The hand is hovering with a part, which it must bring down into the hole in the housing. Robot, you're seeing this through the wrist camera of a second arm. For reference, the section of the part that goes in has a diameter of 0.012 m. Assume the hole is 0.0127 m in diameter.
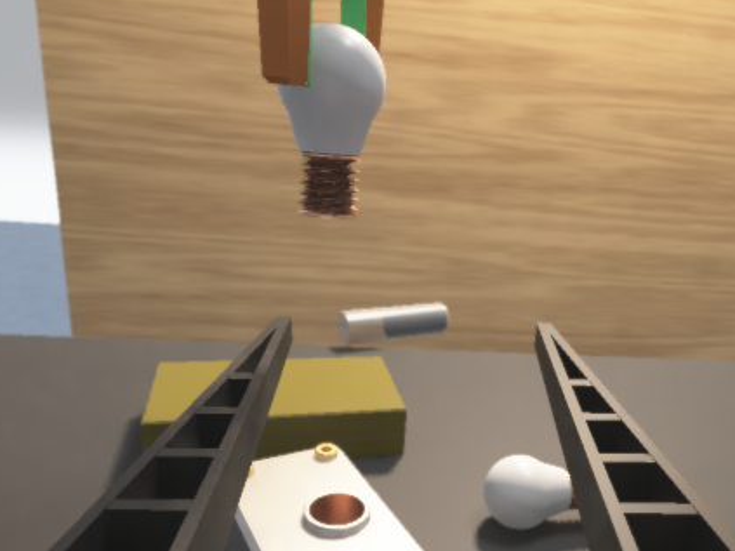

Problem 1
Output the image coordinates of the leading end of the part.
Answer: [327, 215]

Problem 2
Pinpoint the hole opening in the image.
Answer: [337, 508]

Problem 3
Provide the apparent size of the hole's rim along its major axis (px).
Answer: 57 px

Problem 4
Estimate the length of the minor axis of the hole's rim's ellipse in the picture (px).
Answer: 33 px

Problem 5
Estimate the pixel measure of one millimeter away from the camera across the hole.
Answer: 2.6

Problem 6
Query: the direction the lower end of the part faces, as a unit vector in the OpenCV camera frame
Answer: [-0.08, 0.96, 0.25]

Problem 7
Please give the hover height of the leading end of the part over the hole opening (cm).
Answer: 6.6 cm

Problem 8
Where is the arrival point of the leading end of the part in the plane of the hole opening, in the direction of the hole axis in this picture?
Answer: [320, 499]

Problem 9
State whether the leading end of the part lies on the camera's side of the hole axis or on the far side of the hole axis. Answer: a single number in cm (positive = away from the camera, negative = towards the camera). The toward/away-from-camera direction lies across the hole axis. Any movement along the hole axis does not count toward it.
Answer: 0.4

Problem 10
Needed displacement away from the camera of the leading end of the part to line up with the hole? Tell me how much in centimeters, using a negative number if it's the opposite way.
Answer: -0.4

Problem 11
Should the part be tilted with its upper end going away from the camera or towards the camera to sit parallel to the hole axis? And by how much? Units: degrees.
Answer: towards, 5 deg

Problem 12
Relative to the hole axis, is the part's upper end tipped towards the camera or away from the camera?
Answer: away

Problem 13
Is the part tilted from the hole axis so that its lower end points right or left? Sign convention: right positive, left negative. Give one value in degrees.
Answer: 0

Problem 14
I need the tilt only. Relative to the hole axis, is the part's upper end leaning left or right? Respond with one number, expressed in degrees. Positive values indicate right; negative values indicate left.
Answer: 0
